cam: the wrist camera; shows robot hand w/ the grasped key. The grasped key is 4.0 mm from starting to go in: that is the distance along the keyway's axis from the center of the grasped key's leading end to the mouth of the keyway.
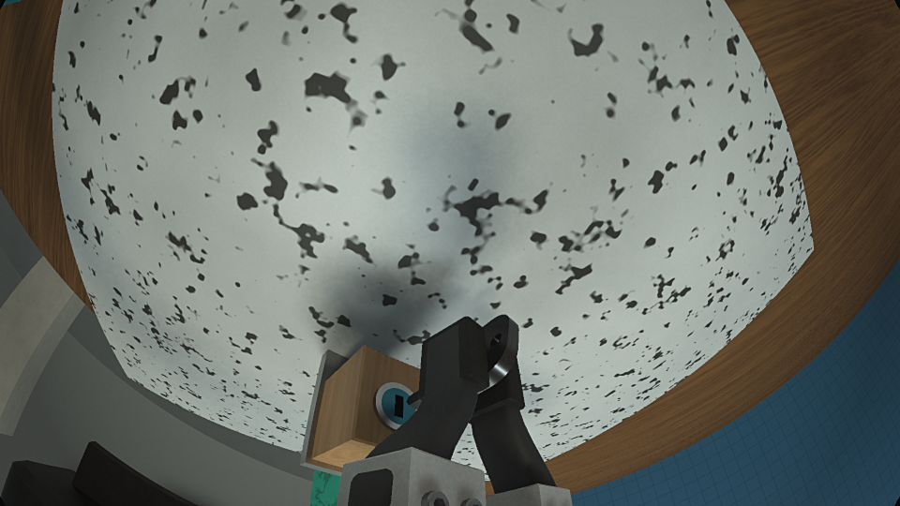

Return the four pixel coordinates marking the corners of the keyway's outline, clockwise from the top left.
x=395, y=394, x=403, y=397, x=403, y=418, x=394, y=415
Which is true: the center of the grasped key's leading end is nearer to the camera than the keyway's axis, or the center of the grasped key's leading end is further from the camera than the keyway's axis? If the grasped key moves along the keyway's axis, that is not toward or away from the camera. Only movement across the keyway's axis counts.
further
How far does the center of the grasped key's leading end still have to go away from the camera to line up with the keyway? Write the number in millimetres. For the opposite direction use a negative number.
-2
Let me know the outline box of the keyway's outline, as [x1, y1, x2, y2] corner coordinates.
[394, 394, 403, 418]
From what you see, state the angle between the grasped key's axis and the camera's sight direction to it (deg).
41 degrees
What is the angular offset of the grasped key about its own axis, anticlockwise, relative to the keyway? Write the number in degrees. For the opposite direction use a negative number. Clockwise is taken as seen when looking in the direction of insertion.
-18
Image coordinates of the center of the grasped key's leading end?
x=410, y=401
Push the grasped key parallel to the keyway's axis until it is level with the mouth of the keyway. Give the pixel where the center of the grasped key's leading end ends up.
x=403, y=405
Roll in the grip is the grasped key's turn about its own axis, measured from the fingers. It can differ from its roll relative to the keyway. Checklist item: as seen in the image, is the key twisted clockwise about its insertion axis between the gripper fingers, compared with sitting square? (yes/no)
Yes
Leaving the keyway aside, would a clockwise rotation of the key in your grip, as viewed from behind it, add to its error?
Yes
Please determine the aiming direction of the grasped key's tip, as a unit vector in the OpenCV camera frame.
[-0.64, 0.63, 0.45]
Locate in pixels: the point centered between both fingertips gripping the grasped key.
x=470, y=348
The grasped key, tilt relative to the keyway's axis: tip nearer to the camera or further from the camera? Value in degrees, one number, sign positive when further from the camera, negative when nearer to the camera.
1
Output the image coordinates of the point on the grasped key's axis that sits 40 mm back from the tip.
x=498, y=345
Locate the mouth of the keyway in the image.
x=399, y=406
